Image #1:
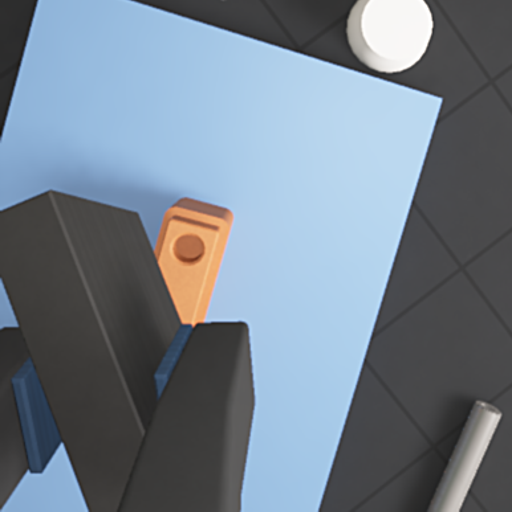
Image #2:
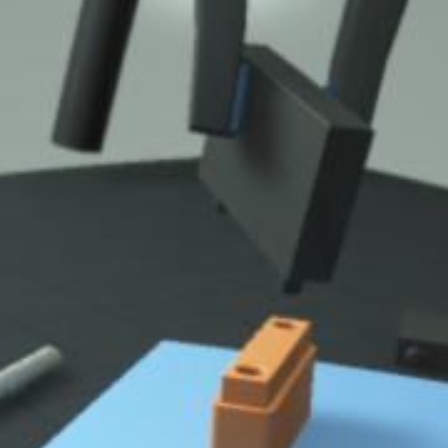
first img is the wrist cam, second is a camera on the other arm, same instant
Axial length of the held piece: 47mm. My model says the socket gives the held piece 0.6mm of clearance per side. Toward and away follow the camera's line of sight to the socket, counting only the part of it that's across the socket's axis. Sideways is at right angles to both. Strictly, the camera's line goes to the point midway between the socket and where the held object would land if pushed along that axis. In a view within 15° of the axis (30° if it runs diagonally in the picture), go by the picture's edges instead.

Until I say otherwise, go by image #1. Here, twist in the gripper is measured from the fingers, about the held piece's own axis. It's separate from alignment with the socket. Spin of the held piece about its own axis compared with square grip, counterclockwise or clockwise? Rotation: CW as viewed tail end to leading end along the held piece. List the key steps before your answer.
Across its leading end, its midline runs from [131, 246] to [216, 461]
Square in the fingers, that would run from [175, 236] to [171, 471]
So it's rolled about 22° counterclockwise
Answer: Counterclockwise
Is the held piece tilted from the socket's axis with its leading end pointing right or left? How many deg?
Right, 14°
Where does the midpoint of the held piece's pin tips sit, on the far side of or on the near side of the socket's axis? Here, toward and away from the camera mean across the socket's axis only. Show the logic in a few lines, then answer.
Image #1: leading end at [173, 352], socket at [163, 332]
Image #2: leading end at [253, 247], socket at [270, 345]
Let g be the gap along the axis, d the offset away from image #1's camera, and s the offset to the right in image #1
s ≈ 3.9 mm
In image #1 it looks 2.8 mm out along the axis: 0.31 g + 0.95 d - 0.03 s = 2.8
In image #2 it looks 25.6 mm out along the axis: 0.95 g + 0.28 d + 0.11 s = 25.6
Solving: g = 28.3 mm, d = -6.2 mm
Answer: Near side
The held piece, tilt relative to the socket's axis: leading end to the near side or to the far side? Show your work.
Leading end at [173, 352]
30 mm back along its center line: [121, 366]
If it were straight, that would be at [150, 405]
The difference has a component of 22.7 px to the near side
At about 5.6 px/mm, that's 22.7 / 5.6 = 4.1 mm
Its tail end leans asin(4.1 / 30) = 8° that way, so its leading end points to the far side
Answer: Far side
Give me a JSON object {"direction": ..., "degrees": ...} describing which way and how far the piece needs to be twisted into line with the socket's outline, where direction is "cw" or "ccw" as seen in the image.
{"direction": "cw", "degrees": 39}
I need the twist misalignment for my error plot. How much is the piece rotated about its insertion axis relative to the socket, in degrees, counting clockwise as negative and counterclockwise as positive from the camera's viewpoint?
39°
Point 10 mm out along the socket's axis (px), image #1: [157, 345]
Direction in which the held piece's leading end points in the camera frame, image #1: [-0.01, 0.12, 0.99]
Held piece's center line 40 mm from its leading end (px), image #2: [289, 107]
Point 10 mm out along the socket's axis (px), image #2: [272, 310]
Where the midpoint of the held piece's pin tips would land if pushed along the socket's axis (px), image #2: [248, 349]
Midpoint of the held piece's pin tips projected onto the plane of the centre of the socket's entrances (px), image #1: [188, 317]
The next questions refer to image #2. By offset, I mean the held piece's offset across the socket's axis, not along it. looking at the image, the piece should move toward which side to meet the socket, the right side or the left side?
the right side
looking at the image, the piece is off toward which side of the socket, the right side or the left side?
the left side
